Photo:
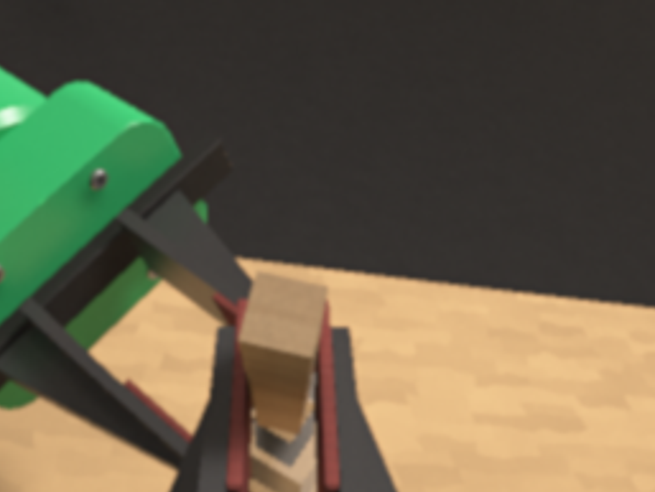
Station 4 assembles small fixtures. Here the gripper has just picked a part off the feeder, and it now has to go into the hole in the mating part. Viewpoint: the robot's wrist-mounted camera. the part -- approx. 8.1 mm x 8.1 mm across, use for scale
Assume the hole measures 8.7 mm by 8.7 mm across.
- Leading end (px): (283, 409)
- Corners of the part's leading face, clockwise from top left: (267, 384), (309, 393), (299, 435), (257, 425)
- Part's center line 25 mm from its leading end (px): (283, 387)
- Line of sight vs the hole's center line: 18.3°
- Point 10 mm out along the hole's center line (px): (283, 394)
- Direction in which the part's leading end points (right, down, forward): [0.02, 0.34, 0.94]
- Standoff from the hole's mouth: 1.4 mm
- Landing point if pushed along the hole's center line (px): (283, 411)
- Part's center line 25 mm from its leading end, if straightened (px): (283, 360)
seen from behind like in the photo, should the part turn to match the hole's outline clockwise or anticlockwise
clockwise
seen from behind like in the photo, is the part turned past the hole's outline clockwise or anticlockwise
anticlockwise
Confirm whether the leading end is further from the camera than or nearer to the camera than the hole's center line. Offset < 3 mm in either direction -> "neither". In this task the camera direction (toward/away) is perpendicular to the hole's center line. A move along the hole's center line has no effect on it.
neither
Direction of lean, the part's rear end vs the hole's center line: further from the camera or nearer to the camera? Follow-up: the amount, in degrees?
10.3° nearer
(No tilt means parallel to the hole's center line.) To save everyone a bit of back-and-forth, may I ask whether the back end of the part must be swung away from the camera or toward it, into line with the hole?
Away
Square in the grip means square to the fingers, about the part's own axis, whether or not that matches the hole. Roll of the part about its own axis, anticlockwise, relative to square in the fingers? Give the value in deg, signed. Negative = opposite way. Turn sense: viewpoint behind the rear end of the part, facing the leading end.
-13.5
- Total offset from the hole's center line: 0.1 mm
